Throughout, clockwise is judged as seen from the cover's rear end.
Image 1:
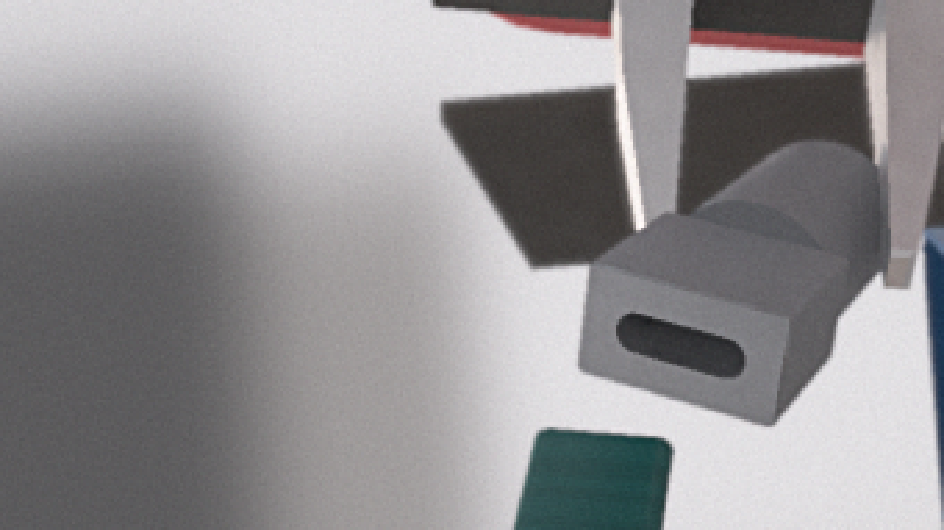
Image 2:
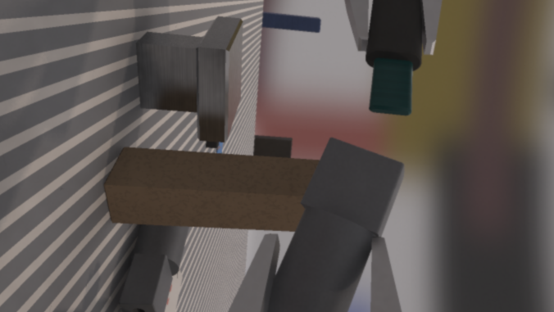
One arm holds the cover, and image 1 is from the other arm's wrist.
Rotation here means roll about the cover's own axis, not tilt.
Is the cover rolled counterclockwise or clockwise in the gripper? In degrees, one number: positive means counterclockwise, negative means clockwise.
3.2
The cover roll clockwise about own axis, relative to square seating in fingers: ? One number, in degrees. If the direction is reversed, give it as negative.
-3.2
